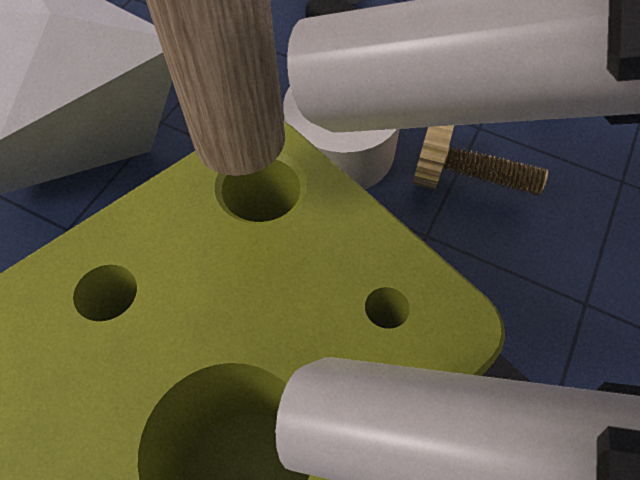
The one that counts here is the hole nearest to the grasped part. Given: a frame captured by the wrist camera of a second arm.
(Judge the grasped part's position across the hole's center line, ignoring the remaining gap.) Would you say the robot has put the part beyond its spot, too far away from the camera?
No
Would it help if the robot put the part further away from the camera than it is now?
Yes
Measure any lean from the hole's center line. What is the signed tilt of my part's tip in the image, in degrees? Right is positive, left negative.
2°
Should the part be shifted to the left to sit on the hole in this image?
No
